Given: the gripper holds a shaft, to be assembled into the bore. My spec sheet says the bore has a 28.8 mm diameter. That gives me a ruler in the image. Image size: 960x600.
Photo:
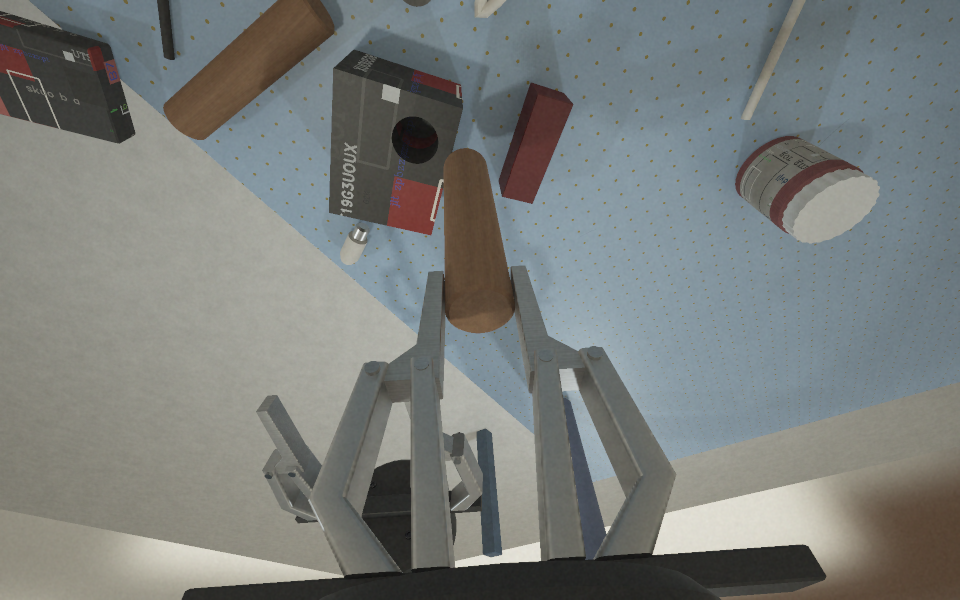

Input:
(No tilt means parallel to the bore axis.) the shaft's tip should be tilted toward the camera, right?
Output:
no
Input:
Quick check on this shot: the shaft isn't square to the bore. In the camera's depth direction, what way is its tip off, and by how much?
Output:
Toward the camera, 1.6°
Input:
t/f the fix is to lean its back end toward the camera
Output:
true
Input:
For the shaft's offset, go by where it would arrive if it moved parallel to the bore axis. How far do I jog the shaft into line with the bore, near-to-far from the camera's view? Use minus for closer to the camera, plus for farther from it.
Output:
-10.0 mm
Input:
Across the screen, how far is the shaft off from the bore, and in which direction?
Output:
32.1 mm to the right
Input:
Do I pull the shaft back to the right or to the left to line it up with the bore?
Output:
left
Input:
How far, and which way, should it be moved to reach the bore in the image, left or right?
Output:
32.1 mm left
